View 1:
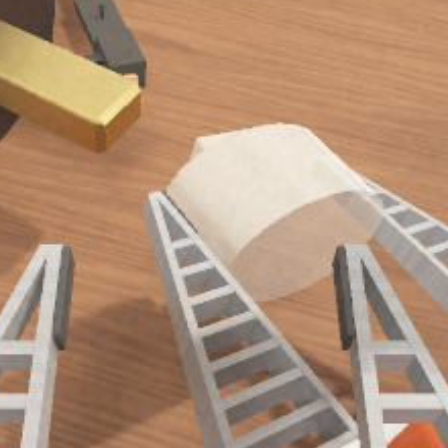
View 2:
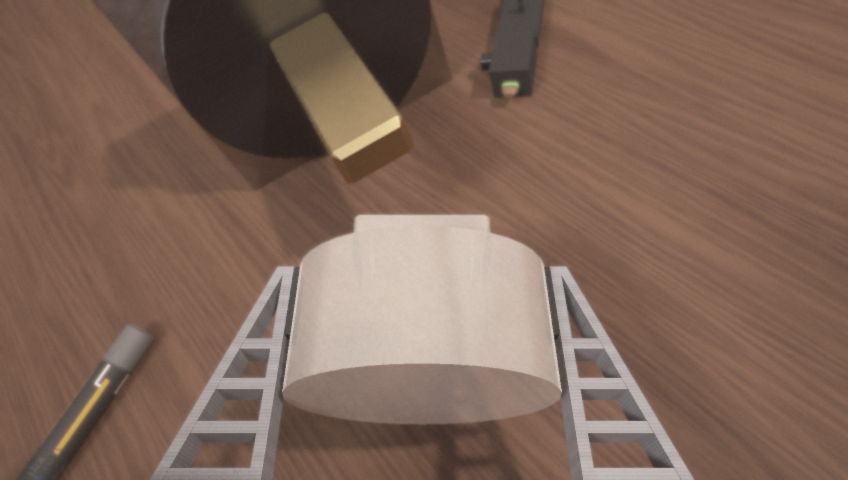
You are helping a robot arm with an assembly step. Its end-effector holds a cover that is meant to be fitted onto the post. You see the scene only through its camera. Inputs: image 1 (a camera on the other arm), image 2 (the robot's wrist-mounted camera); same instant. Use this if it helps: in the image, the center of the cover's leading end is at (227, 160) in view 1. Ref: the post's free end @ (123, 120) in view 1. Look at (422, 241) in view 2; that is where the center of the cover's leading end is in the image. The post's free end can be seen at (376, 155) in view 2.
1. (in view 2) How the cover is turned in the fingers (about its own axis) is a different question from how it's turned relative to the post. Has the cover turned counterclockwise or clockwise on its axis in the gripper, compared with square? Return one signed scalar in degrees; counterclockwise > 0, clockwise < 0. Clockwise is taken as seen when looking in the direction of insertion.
0
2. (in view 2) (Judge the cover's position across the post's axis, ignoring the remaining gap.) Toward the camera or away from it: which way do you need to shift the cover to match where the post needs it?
Away
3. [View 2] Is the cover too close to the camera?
Yes.
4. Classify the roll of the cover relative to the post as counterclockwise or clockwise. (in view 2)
Clockwise
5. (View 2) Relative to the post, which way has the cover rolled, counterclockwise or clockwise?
Clockwise
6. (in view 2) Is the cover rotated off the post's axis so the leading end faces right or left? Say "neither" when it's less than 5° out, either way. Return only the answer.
Right
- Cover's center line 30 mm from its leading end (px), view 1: (295, 233)
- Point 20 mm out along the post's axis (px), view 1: (181, 148)
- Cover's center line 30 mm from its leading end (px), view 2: (422, 371)
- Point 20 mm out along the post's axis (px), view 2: (407, 204)
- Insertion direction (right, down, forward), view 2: [-0.43, -0.69, 0.58]
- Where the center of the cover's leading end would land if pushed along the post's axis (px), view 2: (362, 145)
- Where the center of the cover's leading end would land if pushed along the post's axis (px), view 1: (119, 109)
